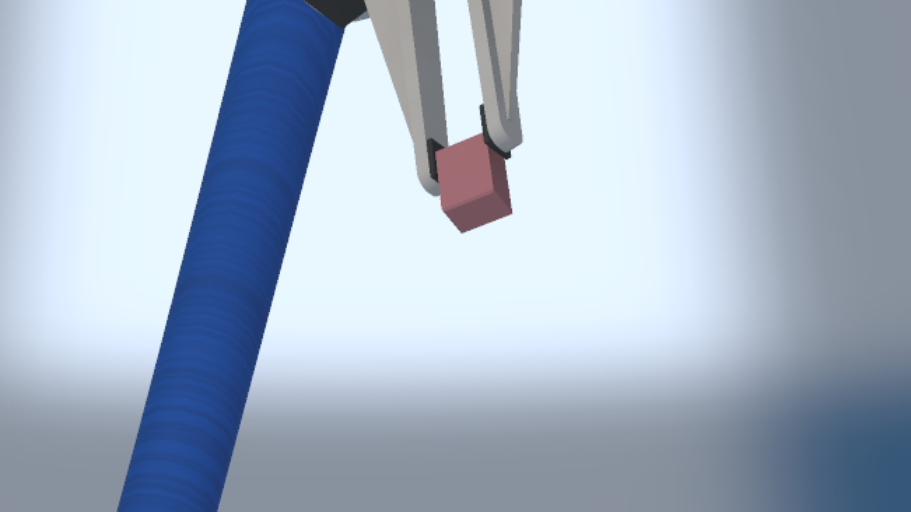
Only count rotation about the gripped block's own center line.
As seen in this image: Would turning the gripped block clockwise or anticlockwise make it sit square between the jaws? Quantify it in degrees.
anticlockwise, 14 degrees
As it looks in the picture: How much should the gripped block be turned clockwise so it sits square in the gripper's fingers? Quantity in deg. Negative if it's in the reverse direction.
-14
